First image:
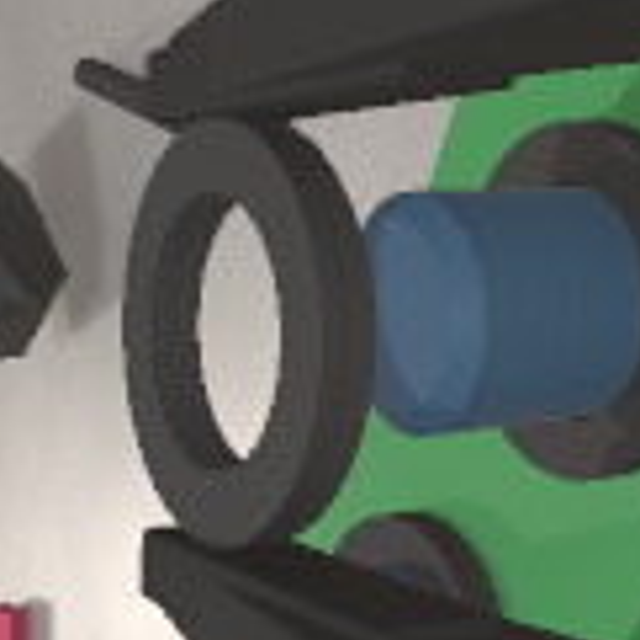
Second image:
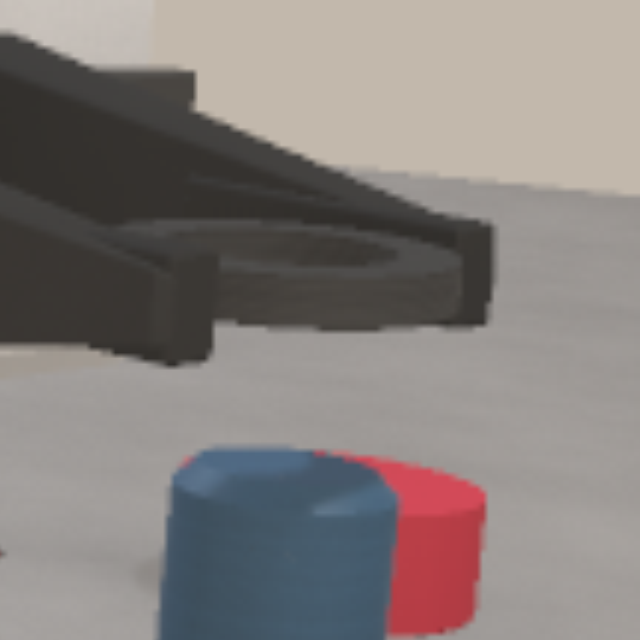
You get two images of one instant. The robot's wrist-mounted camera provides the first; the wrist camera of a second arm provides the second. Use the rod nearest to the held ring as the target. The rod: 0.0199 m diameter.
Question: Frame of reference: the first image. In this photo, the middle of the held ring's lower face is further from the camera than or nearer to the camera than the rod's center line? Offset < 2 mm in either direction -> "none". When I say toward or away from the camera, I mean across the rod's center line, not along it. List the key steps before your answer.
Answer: The first image: leading end at x=261, y=330, rod at x=391, y=316
The second image: leading end at x=278, y=298, rod at x=287, y=465
Let g be the gap along the axis, d the offset away from the first image's camera, and s the offset downward in the first image
s ≈ 0.4 mm
In the first image it looks 9.9 mm out along the axis: 0.82 g + 0.57 d = 9.9
In the second image it looks -2.2 mm across the axis (right is positive): 0.82 d + 0.57 s = -2.2
Solving: g = 14.1 mm, d = -3.0 mm
Answer: nearer
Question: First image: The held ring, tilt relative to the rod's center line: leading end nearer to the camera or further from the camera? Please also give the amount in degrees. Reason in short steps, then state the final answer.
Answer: If it were straight, the held ring would be seen about 60° from end-on
It's seen about 60° from end-on
Its tail end leans 60 - 60 = 0°
Answer: 0°
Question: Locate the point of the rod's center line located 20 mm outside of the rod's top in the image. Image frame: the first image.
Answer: x=174, y=331
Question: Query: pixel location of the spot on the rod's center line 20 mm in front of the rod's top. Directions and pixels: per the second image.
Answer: x=310, y=235
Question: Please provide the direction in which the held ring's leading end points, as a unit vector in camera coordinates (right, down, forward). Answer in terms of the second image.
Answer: [-0.07, 0.99, 0.11]
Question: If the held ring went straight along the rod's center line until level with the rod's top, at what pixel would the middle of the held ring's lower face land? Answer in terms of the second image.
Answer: x=263, y=458
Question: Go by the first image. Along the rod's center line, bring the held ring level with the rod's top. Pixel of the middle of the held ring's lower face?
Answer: x=412, y=319
